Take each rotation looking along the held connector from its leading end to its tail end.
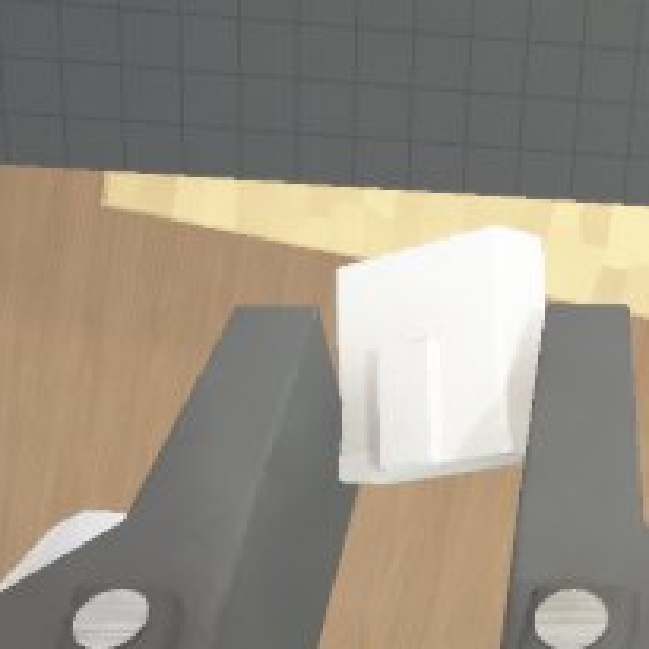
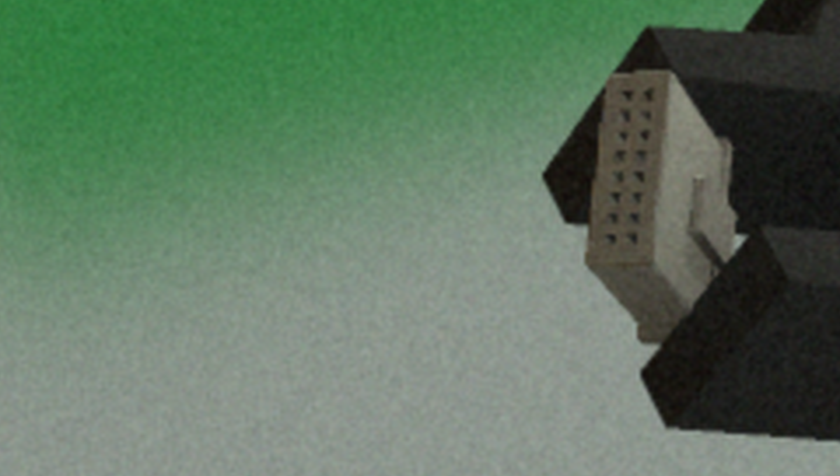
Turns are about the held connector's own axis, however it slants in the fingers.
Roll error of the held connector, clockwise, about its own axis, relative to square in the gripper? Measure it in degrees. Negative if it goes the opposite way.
32
